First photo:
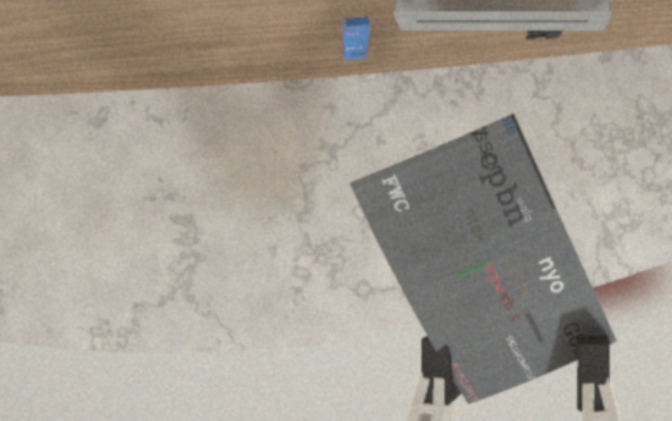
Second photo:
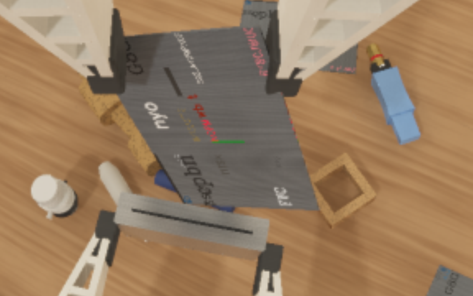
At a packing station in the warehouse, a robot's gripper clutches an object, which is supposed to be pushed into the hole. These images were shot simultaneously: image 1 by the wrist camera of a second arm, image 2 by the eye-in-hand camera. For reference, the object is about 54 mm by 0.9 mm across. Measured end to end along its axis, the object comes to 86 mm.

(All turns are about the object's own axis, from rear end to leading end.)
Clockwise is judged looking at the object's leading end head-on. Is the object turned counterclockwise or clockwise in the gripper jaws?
counterclockwise

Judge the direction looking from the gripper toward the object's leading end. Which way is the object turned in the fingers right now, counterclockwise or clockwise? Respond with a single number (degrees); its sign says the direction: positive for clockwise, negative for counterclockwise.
16

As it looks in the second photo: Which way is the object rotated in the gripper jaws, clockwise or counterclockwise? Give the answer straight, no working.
clockwise

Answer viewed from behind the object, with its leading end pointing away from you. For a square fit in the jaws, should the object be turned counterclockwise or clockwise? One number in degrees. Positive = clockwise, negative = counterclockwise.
-16
